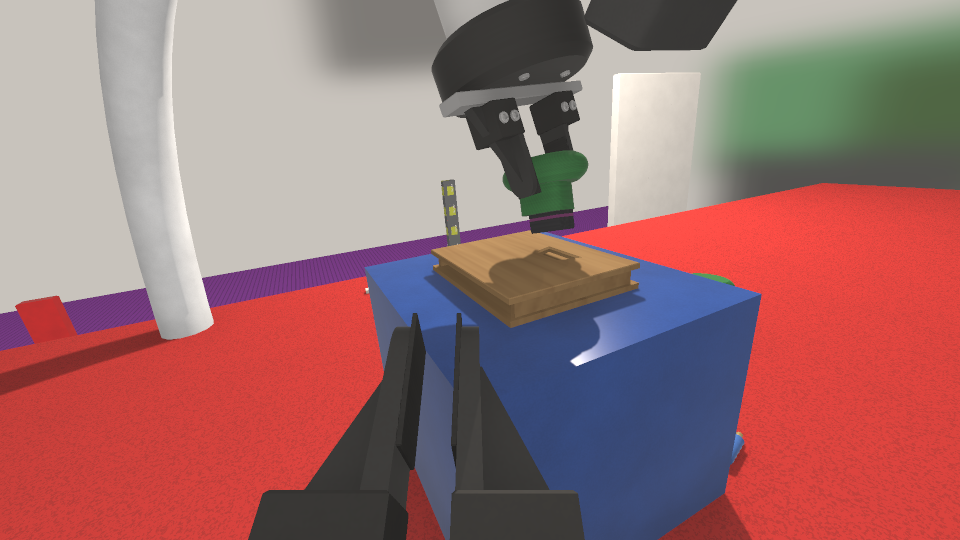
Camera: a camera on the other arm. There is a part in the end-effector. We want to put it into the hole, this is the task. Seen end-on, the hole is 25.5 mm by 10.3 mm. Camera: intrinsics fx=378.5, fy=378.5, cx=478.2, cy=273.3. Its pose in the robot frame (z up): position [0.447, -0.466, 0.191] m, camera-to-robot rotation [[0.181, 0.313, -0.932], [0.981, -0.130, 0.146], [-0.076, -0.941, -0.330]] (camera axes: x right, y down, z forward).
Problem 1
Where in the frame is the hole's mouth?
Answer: (555, 253)

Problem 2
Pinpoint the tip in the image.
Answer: (550, 231)

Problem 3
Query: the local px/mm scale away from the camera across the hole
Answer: 0.5

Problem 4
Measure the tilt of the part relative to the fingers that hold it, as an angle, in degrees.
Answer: 13

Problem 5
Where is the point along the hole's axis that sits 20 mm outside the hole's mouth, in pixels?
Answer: (555, 216)

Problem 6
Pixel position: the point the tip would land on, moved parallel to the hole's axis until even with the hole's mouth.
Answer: (550, 249)

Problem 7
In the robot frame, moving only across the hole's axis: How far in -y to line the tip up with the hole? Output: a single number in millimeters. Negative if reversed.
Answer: 0.0

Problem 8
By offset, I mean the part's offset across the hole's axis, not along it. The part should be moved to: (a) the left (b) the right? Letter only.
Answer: b

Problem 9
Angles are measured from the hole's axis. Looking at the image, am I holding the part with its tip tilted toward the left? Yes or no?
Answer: No

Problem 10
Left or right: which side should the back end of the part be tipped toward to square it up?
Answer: Right

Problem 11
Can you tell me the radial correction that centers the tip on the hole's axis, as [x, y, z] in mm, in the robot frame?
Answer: [7.8, 0.0, 0.0]

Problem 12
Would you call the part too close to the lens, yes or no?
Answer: No

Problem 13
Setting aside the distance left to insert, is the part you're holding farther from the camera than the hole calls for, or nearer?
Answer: Farther

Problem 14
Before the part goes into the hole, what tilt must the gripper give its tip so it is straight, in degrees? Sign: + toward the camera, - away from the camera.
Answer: -14°

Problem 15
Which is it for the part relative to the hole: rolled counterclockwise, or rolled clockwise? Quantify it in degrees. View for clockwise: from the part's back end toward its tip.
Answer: 23 deg counterclockwise

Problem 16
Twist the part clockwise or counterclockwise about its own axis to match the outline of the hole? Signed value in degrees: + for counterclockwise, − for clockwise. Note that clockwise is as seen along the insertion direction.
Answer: -23

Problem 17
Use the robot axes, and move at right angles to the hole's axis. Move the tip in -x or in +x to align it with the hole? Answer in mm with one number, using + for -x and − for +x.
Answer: -7.8

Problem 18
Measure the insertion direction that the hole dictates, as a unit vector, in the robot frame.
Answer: [0.00, 0.00, -1.00]
